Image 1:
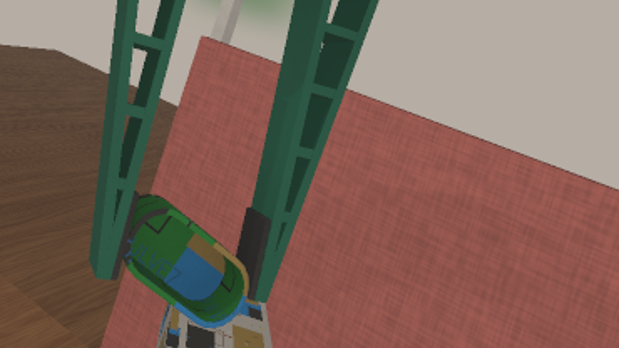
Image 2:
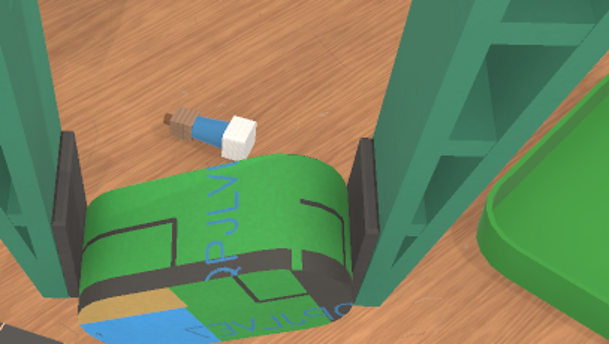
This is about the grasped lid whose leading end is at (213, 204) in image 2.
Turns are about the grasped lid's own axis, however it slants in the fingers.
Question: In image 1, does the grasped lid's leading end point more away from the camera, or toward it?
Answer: toward
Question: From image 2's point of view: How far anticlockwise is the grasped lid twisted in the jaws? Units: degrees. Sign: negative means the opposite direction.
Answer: 25
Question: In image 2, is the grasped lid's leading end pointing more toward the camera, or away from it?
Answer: away
